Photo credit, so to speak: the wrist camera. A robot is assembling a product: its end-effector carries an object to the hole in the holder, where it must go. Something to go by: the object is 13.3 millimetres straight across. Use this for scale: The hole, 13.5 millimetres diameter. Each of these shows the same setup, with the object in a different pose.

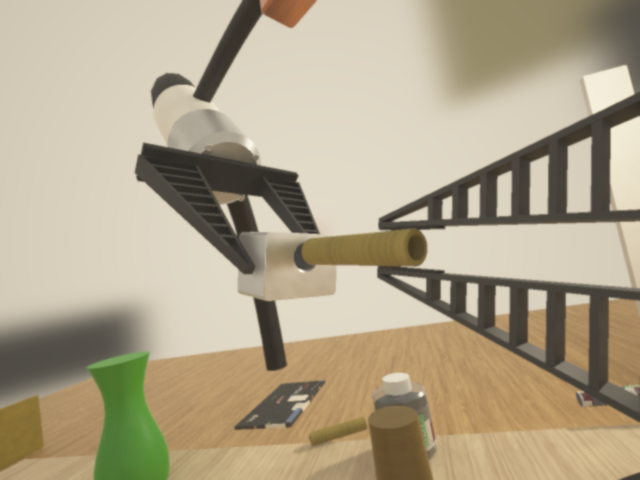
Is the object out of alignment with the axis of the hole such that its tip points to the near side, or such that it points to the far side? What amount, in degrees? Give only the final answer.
4° to the far side

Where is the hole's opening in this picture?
[305, 257]

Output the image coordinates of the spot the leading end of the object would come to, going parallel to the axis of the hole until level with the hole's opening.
[309, 251]

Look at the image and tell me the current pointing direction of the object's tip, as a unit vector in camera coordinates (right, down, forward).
[-0.59, 0.05, 0.81]

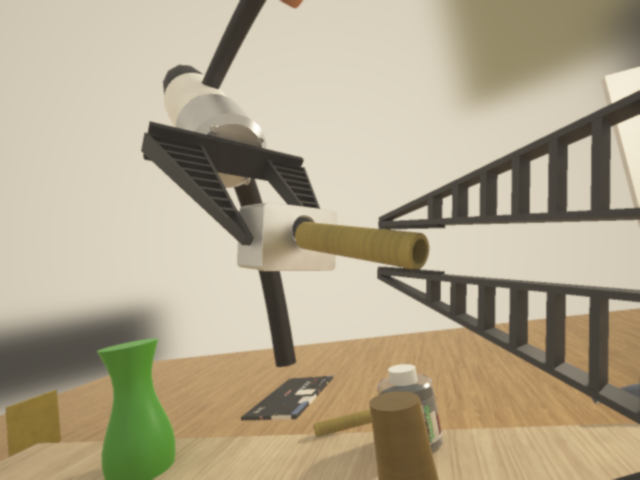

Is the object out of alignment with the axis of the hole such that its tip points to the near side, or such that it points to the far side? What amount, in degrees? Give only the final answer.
4° to the near side

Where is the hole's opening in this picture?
[304, 230]

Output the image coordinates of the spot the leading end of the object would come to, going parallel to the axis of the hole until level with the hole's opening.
[301, 235]

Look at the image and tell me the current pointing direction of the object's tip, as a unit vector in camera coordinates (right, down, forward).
[-0.67, -0.10, 0.74]

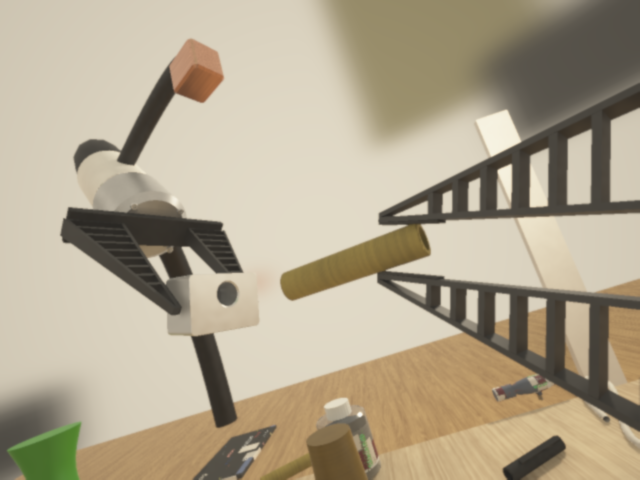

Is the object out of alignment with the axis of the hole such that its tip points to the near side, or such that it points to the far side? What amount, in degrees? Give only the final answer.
11° to the near side

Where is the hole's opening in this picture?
[228, 293]

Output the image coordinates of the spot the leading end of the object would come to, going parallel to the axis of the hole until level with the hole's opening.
[218, 293]

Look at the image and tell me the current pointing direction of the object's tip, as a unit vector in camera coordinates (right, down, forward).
[-0.82, 0.34, 0.46]

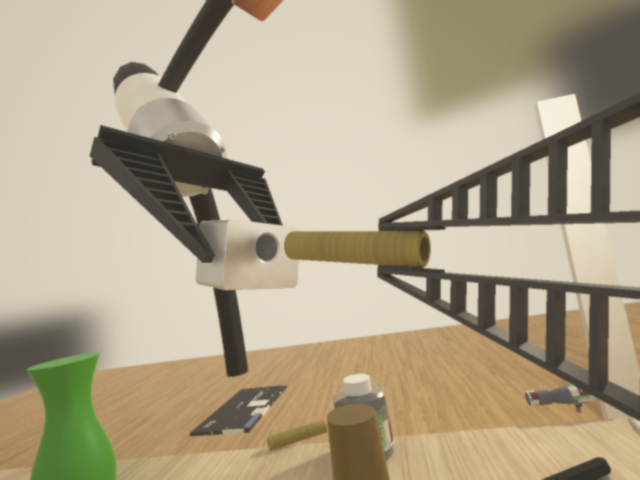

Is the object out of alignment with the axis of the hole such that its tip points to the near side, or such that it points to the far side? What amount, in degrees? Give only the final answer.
7° to the near side

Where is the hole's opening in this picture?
[267, 247]

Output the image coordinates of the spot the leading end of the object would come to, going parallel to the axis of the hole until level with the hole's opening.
[274, 244]

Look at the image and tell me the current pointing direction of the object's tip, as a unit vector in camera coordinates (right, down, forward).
[-0.79, -0.01, 0.61]

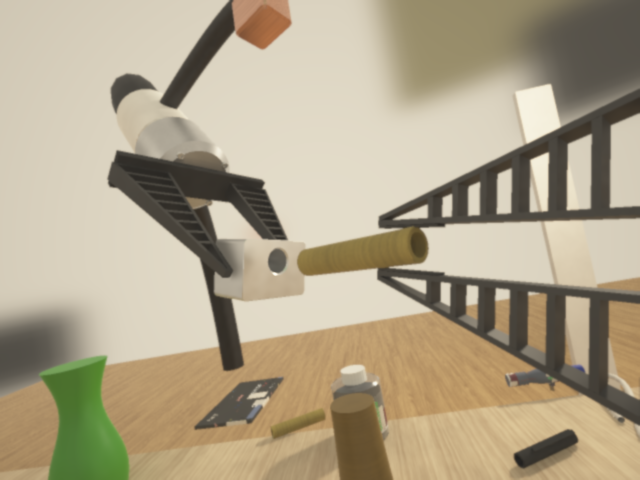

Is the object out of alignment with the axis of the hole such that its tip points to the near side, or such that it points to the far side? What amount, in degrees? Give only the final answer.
8° to the far side

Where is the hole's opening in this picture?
[278, 261]

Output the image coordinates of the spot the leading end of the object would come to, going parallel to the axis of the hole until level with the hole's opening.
[271, 259]

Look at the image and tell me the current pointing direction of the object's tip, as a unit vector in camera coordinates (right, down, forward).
[-0.64, 0.15, 0.75]

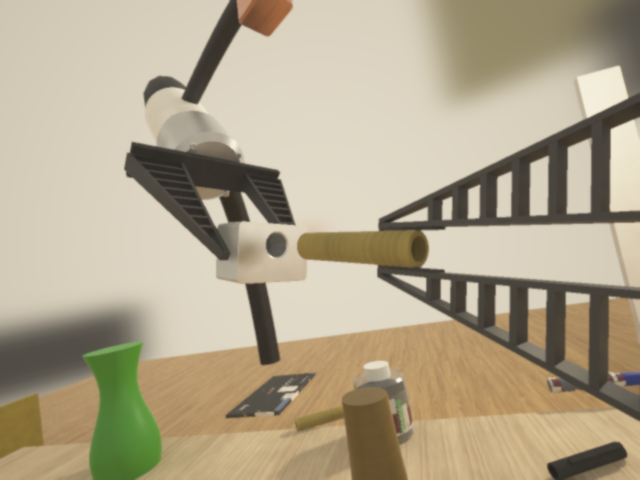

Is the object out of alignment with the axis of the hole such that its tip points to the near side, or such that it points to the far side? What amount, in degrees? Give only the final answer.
0°

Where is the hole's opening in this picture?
[277, 245]

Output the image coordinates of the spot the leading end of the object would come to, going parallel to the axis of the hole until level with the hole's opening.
[277, 245]

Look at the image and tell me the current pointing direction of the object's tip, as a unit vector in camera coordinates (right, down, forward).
[-0.65, 0.00, 0.76]

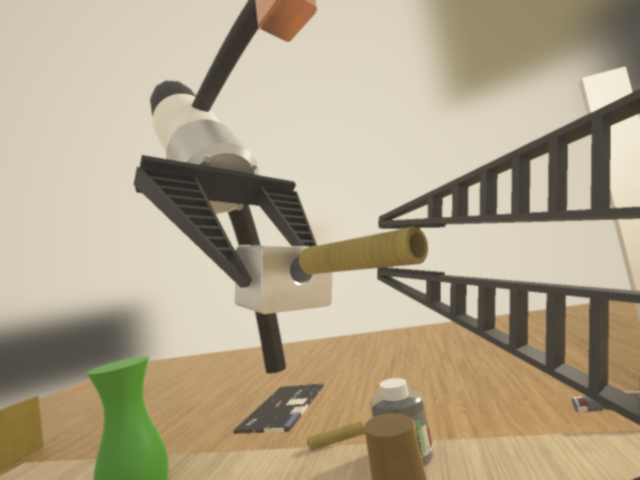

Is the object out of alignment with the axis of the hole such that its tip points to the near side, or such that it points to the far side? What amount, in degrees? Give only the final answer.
3° to the far side

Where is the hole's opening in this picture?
[301, 269]

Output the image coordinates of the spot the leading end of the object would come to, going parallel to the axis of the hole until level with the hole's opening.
[302, 260]

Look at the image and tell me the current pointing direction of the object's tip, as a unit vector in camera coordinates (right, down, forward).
[-0.62, 0.13, 0.77]

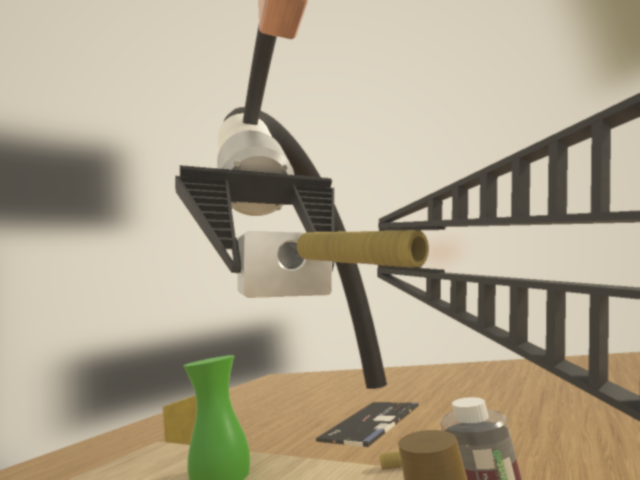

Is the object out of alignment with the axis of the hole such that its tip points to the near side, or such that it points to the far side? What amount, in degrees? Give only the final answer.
20° to the near side

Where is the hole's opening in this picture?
[291, 255]

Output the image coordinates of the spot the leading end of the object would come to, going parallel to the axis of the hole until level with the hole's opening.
[305, 246]

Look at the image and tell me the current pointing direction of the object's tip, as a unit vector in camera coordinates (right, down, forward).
[-0.65, 0.00, 0.76]
